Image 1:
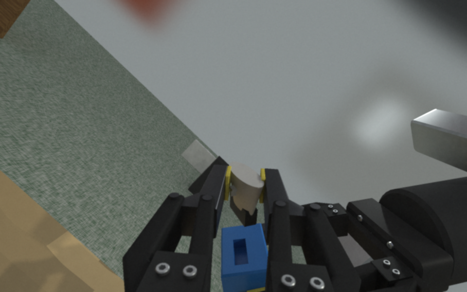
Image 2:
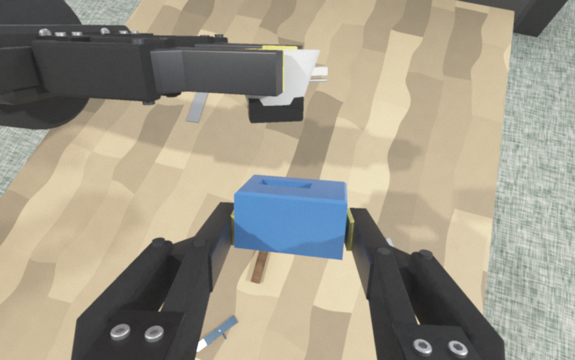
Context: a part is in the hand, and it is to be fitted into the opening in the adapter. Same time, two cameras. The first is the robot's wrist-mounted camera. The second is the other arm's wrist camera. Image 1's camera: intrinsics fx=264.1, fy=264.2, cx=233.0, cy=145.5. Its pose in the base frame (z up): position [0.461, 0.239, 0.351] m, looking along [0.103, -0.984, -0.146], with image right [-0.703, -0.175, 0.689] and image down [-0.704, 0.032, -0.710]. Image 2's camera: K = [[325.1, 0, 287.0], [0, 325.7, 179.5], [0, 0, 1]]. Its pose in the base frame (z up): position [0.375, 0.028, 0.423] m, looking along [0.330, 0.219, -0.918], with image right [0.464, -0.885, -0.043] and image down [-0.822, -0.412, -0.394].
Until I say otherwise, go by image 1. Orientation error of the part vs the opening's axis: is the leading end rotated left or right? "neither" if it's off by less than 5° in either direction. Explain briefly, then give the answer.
Leading end at (242, 215)
20 mm back along its center line: (244, 186)
If it were straight, that would be at (238, 187)
The difference has a component of 5.6 px right
At about 1.65 px/mm, that's 5.6 / 1.65 = 3.4 mm
Its rear end leans asin(3.4 / 20) = 10° that way, so its leading end points left
Answer: left
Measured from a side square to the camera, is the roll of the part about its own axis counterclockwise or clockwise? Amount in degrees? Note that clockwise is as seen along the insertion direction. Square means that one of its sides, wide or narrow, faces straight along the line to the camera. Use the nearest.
counterclockwise, 26°
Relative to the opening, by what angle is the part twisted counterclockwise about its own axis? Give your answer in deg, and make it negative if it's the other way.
20
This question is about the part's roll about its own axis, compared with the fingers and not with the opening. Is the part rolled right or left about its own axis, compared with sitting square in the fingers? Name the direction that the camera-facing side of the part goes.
right
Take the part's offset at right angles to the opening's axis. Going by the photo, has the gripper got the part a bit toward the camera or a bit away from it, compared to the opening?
A bit toward the camera, 5.1 mm.
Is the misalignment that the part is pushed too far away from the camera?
No
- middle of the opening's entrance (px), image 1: (240, 250)
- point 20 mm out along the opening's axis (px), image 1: (236, 226)
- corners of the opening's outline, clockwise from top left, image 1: (232, 239), (245, 238), (248, 263), (234, 265)
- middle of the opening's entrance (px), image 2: (285, 183)
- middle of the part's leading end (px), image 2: (275, 120)
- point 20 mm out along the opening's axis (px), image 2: (287, 142)
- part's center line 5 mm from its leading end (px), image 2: (275, 109)
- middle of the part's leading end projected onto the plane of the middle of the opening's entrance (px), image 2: (273, 185)
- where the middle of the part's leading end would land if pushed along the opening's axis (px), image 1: (247, 255)
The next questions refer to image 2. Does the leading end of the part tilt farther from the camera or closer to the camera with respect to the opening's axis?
farther
